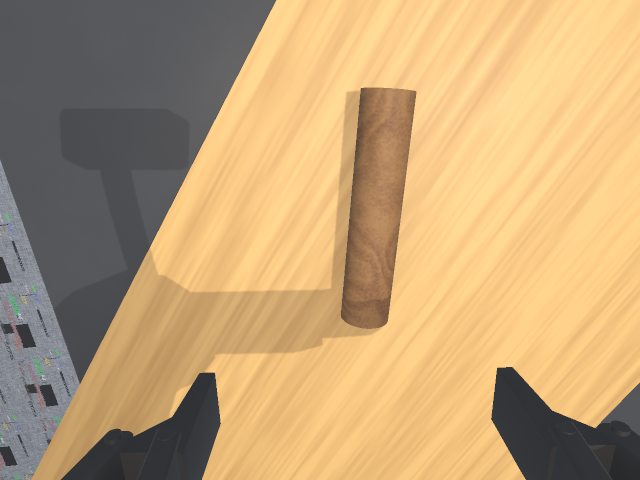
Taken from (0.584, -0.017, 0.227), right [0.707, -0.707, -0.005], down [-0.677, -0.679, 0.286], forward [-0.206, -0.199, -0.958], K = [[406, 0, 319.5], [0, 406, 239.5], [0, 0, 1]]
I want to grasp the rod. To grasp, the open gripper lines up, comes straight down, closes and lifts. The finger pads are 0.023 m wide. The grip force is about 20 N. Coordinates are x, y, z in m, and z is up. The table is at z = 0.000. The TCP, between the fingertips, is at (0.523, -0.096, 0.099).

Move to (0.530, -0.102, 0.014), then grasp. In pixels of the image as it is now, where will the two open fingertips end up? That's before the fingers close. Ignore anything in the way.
(271, 298) and (450, 295)

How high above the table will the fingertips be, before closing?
0.014 m

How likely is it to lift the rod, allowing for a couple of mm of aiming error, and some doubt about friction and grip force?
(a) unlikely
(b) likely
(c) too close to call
b

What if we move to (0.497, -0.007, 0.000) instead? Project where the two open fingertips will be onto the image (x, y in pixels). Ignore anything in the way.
(113, 219) and (291, 215)

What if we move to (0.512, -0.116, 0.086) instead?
(245, 422) and (490, 418)

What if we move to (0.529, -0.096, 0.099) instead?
(229, 388) and (507, 384)

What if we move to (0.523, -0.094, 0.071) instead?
(230, 353) and (464, 348)
